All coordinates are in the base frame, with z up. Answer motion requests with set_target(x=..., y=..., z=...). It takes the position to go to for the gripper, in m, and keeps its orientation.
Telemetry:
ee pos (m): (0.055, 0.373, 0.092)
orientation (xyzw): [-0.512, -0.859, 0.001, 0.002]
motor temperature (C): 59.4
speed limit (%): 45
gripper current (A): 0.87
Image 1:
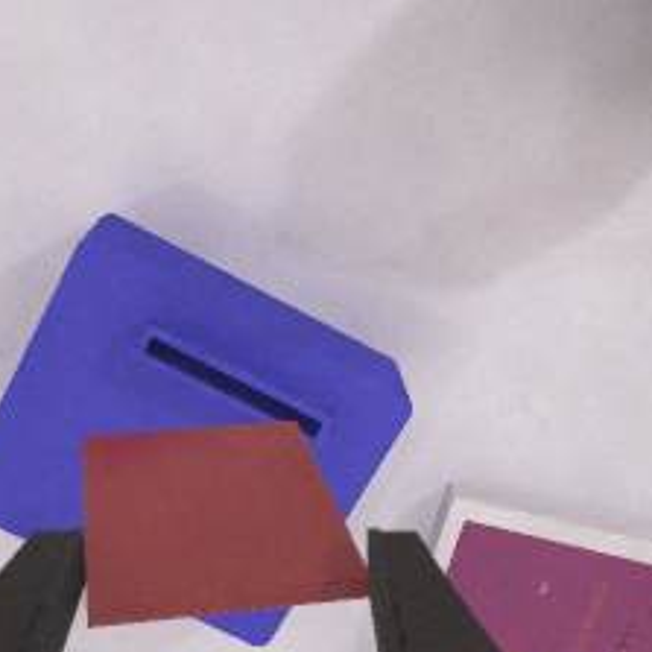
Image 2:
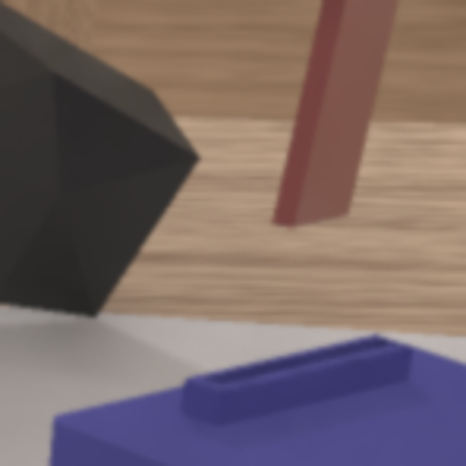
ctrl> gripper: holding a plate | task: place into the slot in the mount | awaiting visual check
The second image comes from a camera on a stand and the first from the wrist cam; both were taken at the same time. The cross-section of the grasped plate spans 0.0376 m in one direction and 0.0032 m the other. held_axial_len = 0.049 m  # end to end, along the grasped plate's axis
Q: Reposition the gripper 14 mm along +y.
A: set_target(x=0.055, y=0.387, z=0.092)
